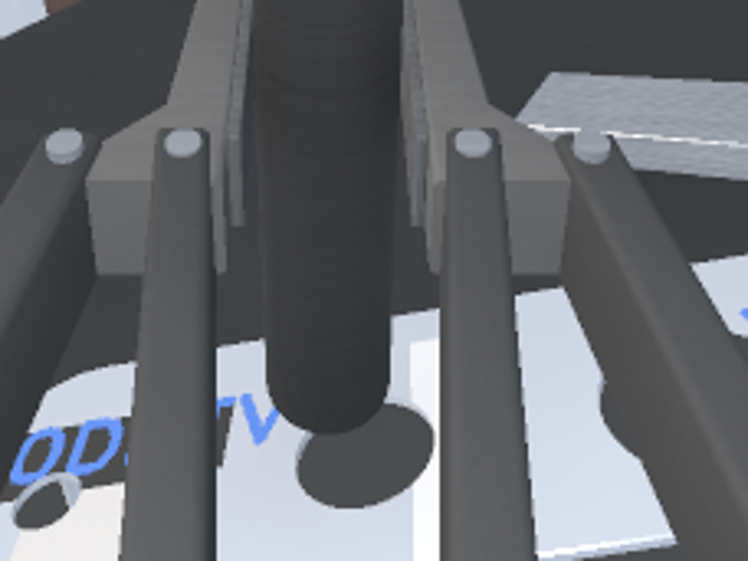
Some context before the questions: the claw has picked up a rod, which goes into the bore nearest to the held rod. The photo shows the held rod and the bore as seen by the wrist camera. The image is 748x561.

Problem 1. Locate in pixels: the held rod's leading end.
(328, 375)
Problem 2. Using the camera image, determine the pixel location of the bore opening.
(364, 448)
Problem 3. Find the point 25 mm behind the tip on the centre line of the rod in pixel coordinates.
(328, 280)
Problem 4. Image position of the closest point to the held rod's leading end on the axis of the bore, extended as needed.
(349, 392)
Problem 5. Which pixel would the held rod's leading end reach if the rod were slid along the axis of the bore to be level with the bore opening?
(342, 429)
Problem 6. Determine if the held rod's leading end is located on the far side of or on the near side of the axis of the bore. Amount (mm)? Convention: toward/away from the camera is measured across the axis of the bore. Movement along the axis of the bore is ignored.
6 mm to the far side
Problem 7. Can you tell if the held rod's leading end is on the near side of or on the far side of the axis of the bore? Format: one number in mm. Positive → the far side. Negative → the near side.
+6
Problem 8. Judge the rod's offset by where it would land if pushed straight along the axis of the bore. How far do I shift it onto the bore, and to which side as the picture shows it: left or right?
3 mm to the right
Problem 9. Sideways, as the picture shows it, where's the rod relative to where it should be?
Too far left
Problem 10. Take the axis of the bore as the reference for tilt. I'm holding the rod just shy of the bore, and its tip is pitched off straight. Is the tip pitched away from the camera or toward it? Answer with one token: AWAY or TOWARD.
AWAY
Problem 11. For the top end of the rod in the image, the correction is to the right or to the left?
left
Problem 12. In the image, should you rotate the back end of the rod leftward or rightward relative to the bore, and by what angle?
Leftward, 10.2°
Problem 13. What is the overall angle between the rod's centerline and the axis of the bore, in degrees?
20.4
